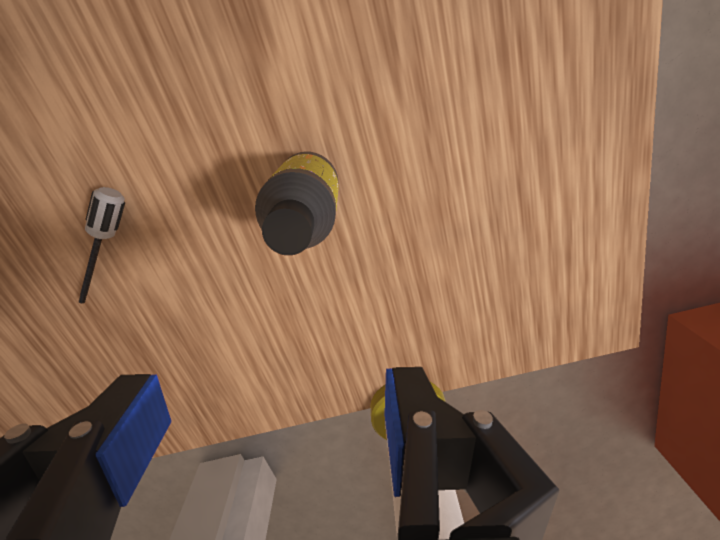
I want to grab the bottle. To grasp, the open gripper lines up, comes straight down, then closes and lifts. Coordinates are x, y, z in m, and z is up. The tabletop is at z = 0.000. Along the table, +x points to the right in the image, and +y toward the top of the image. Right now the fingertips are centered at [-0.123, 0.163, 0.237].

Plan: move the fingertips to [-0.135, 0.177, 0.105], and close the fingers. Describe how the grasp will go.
It's held firmly, and lifts cleanly.
